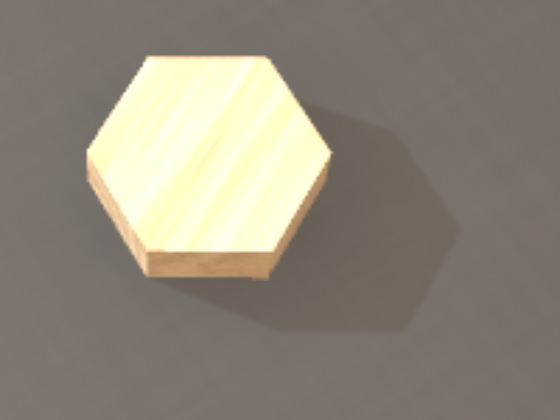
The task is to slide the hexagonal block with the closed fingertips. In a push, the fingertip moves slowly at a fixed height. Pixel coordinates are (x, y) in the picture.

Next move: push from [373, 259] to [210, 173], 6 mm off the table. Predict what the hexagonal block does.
It slides along with almost no turn.
